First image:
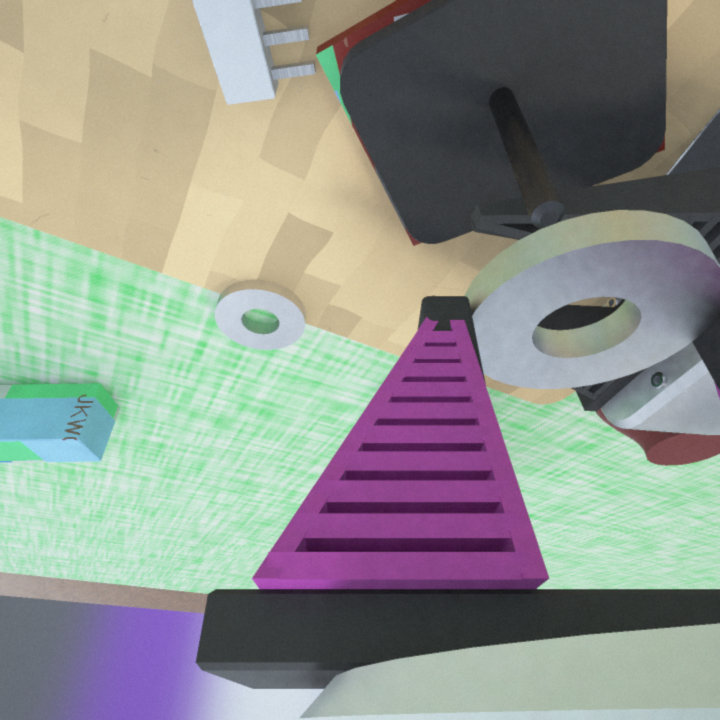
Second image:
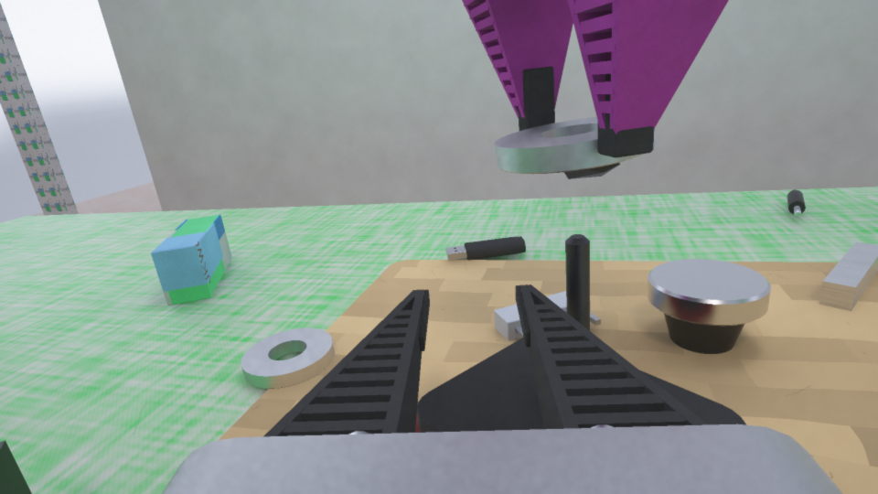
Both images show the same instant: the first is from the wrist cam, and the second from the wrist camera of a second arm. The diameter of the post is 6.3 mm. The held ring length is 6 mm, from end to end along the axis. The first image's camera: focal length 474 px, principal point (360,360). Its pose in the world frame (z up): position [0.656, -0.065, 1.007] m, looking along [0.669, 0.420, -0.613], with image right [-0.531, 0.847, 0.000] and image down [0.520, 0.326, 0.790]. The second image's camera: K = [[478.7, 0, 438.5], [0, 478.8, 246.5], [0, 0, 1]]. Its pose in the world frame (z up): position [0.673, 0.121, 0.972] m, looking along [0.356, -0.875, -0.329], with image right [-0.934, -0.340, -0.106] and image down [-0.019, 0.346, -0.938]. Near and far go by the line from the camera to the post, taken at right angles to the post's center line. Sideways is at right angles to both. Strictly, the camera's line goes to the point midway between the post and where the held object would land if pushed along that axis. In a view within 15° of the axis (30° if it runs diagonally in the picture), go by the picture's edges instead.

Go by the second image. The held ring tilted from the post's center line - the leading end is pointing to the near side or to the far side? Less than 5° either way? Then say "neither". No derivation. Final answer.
neither
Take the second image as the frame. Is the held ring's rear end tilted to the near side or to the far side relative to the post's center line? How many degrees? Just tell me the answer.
near side, 1.4°
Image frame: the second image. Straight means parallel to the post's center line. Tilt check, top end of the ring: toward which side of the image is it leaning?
Left
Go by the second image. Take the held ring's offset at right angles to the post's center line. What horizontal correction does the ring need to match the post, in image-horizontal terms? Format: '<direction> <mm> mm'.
right 0.9 mm
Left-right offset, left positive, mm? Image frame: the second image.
0.9 mm
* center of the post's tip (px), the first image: (549,219)
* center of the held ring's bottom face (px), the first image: (576,301)
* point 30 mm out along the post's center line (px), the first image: (596,336)
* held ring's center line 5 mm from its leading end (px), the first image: (583,325)
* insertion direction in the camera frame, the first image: [0.00, -0.79, 0.61]
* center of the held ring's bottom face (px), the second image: (572,154)
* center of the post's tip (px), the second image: (577,236)
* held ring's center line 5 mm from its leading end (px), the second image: (571,134)
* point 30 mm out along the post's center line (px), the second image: (576,120)
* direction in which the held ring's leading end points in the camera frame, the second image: [0.18, 0.93, 0.33]
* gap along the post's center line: 21.7 mm
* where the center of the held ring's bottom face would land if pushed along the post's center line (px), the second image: (574,235)
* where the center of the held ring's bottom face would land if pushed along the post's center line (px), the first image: (544,221)
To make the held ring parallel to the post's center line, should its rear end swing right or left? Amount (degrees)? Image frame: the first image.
right, 3.0°
